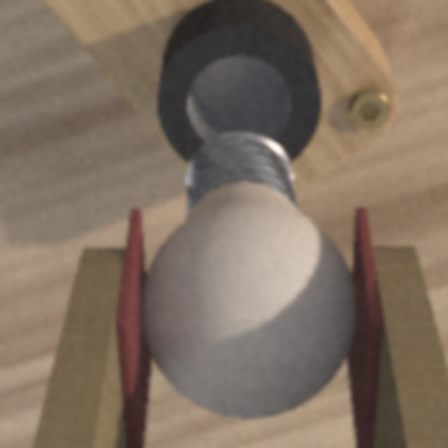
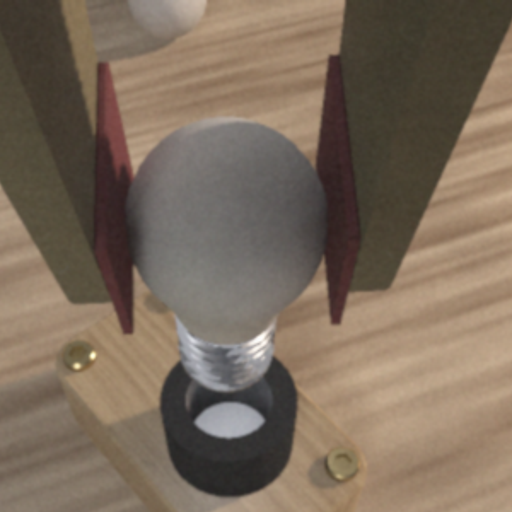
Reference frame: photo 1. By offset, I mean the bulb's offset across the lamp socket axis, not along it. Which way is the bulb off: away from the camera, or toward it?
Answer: away
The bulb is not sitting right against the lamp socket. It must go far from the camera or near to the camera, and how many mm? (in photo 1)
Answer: Near to the camera, by 2.6 mm.
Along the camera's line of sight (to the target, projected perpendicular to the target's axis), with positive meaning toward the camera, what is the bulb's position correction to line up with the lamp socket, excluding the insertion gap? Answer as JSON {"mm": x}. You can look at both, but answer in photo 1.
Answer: {"mm": 2.6}
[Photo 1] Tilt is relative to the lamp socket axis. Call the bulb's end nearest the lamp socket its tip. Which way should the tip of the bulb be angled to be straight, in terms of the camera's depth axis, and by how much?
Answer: Away from the camera, 4°
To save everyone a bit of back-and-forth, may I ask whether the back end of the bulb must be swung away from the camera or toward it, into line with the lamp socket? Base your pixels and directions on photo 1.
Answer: Toward
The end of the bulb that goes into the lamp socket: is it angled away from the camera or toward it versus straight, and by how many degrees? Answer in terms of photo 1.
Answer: Toward the camera, 4°
